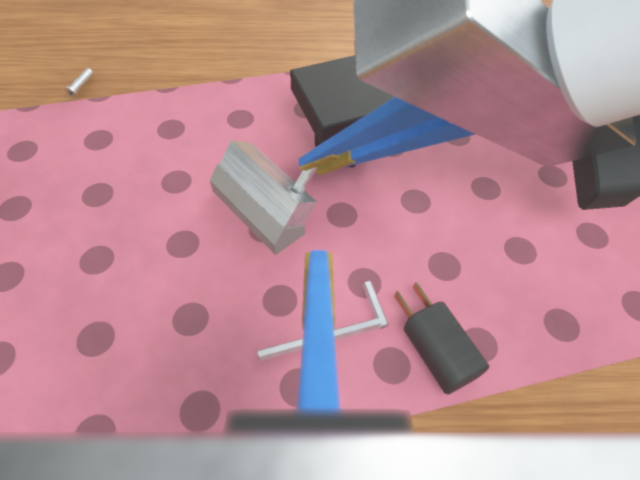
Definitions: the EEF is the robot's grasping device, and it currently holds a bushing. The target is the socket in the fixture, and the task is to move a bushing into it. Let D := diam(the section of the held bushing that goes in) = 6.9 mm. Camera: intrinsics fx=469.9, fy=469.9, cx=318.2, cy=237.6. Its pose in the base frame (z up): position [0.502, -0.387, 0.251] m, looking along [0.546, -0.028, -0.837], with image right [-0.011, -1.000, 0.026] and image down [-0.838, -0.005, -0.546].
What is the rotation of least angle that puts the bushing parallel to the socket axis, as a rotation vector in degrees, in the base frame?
[-1, 0, 0]

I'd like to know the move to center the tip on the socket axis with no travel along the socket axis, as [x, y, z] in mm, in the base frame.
[-1.8, 2.0, 2.2]

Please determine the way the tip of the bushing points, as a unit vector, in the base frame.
[-0.41, 0.48, -0.78]

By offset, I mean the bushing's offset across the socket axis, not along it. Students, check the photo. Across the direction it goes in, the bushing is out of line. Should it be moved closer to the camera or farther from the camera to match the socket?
Closer

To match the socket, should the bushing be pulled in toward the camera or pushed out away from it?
Pulled in

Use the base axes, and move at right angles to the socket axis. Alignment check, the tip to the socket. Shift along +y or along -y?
+y
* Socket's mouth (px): (294, 190)
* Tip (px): (298, 189)
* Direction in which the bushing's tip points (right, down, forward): [-0.49, 0.77, 0.41]
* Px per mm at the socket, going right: 1.7

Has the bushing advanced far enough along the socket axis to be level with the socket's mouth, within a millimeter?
Yes
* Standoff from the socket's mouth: 0.2 mm
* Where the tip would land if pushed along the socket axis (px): (298, 190)
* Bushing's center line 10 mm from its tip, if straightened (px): (306, 176)
